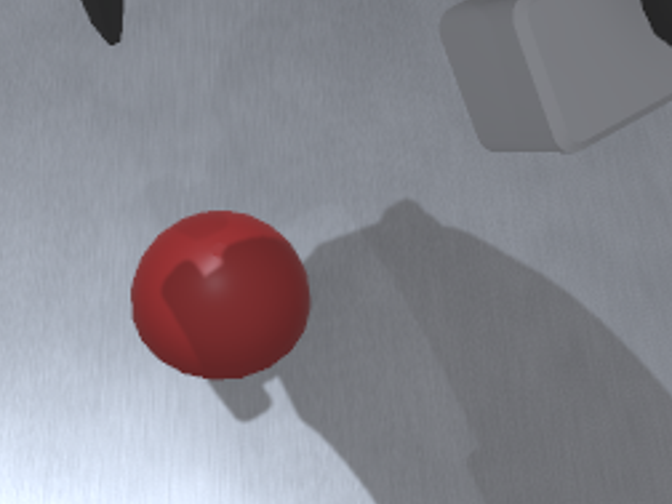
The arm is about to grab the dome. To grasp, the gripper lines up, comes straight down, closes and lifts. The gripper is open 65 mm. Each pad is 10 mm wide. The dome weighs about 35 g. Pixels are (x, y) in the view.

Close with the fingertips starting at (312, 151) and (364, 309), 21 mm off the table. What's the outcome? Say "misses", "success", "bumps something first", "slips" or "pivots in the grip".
misses
